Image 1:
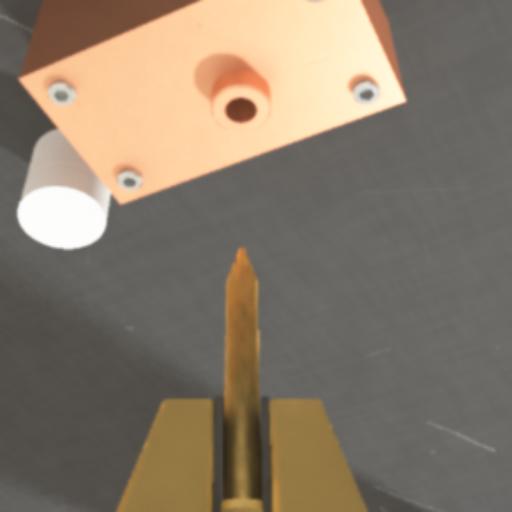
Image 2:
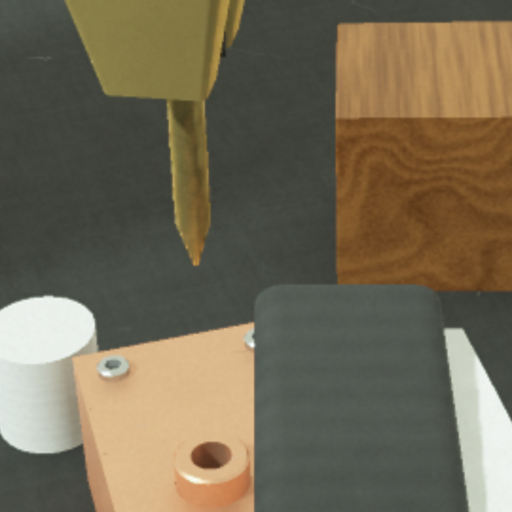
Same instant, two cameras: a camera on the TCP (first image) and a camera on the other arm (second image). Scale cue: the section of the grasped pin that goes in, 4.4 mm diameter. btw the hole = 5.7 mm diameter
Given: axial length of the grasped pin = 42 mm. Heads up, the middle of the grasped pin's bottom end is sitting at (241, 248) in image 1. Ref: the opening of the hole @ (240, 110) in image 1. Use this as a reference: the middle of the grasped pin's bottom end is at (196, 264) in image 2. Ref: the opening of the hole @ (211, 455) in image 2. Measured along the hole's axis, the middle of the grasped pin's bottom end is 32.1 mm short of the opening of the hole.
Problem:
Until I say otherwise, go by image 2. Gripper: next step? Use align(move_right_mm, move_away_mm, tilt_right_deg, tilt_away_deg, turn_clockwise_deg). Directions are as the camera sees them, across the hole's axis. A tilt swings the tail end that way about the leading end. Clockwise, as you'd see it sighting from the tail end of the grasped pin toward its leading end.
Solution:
align(0.2, 0.1, 0, 0, 0)
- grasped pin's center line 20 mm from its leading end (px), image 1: (241, 361)
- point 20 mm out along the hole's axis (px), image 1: (240, 190)
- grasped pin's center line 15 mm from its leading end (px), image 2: (189, 162)
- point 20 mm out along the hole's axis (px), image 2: (203, 339)
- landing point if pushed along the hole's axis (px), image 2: (209, 456)
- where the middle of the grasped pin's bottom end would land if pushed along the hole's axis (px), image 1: (241, 111)
